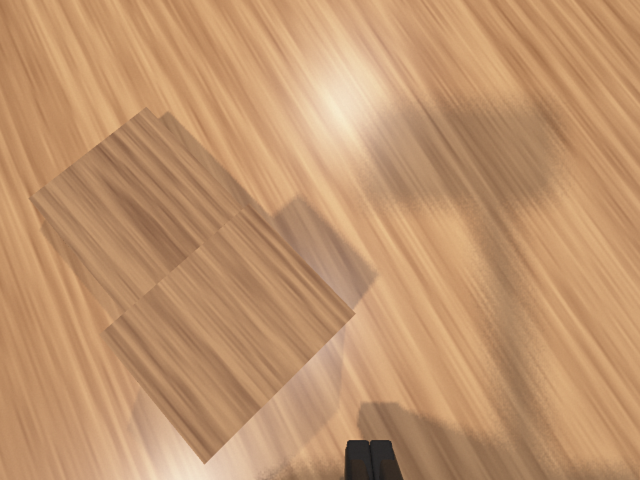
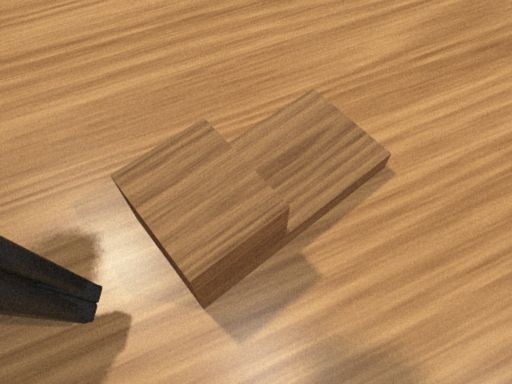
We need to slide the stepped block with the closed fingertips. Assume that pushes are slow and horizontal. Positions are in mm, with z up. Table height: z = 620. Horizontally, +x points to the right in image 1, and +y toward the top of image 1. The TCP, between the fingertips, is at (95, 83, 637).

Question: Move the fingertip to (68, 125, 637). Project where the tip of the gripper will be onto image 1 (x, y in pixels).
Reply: (285, 317)

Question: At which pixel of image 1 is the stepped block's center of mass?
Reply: (209, 286)

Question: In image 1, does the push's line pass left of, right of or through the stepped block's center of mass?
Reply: Right of it

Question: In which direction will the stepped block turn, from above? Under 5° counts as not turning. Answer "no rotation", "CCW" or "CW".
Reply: CCW
